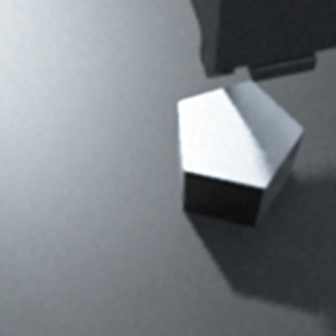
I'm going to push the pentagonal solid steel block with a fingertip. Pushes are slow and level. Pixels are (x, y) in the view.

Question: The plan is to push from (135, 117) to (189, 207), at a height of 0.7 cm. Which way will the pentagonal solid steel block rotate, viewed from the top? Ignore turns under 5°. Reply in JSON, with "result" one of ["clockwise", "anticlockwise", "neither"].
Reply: {"result": "anticlockwise"}
